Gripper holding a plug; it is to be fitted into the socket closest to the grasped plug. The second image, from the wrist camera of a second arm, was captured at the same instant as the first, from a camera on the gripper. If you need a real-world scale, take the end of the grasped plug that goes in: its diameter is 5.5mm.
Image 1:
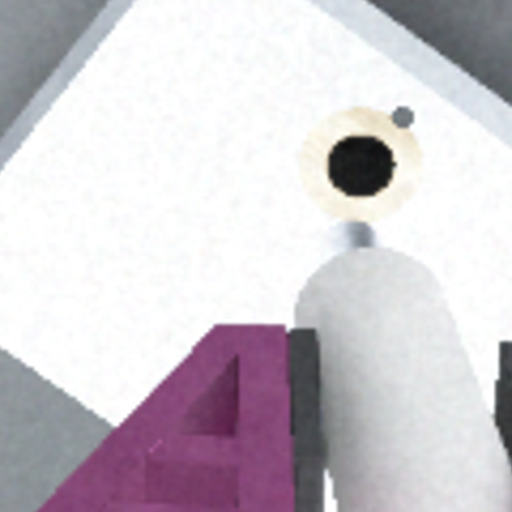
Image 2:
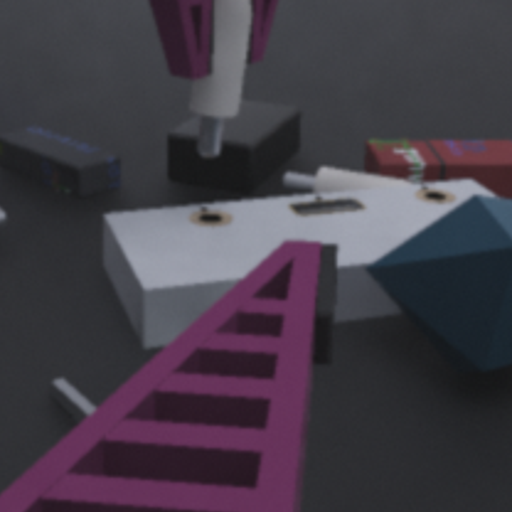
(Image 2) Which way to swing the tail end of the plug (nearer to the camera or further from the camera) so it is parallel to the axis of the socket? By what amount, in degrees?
Nearer, 3°

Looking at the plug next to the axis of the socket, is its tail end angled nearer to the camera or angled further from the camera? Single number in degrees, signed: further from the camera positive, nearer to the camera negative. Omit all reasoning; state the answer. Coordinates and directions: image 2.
3

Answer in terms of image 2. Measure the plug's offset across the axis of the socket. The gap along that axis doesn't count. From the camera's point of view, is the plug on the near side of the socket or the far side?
The near side.

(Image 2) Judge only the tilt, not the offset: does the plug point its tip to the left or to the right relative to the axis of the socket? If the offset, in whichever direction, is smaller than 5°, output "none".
Left

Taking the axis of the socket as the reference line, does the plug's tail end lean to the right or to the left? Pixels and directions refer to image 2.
Right

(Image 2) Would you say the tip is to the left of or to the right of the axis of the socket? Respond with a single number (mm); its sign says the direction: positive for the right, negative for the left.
-1.2

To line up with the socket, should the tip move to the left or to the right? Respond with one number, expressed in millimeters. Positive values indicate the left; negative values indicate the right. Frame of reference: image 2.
-1.2
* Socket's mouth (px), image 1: (360, 165)
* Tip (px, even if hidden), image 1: (348, 245)
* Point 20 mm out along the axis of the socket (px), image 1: (373, 263)
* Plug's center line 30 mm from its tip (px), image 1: (415, 461)
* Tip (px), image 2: (207, 154)
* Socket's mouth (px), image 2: (210, 218)
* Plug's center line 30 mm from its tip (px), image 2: (224, 33)
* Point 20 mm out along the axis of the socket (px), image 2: (212, 141)
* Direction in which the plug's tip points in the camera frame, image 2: [-0.14, 0.97, 0.17]
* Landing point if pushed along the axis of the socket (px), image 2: (205, 220)
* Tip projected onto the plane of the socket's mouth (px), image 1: (340, 163)

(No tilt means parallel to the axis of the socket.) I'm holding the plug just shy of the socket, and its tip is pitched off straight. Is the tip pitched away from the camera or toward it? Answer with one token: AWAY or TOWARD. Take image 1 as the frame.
TOWARD

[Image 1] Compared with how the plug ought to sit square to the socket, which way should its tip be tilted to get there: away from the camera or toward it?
Away from the camera
